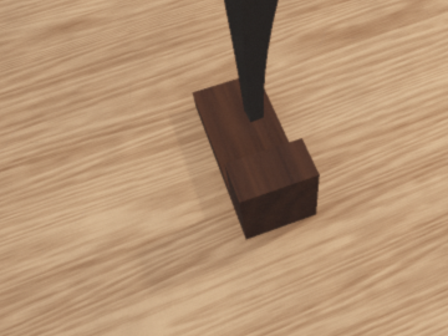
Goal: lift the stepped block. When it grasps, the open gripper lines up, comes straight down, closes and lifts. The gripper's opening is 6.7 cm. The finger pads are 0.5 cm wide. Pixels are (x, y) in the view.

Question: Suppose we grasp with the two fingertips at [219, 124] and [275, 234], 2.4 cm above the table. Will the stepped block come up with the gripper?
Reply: Yes.
